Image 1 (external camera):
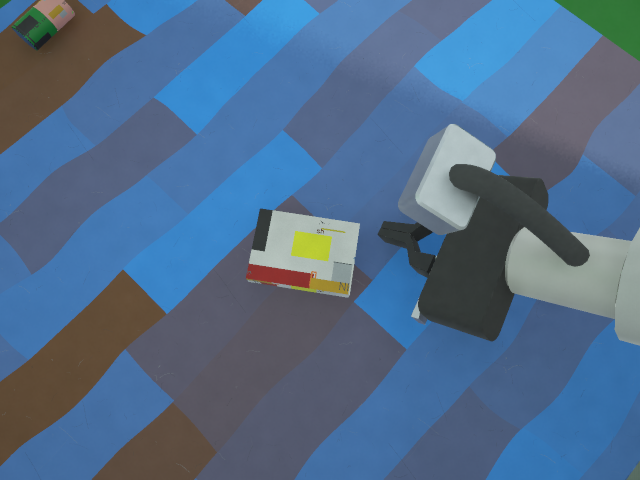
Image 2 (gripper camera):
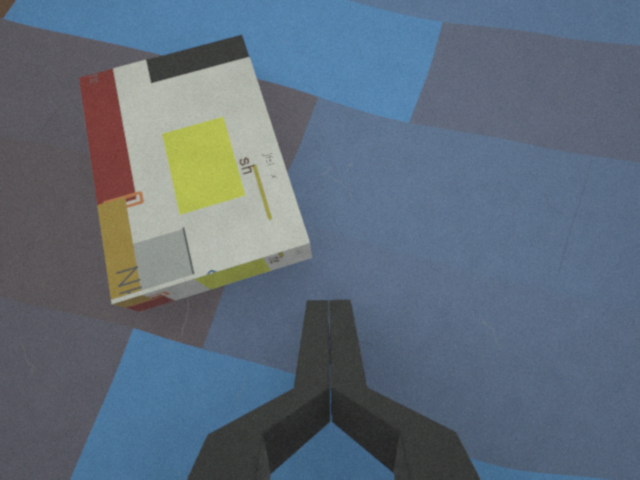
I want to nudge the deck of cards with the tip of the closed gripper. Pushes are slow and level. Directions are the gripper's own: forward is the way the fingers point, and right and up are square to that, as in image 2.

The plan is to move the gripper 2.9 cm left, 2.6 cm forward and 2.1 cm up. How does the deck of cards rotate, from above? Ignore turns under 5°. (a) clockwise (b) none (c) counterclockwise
b
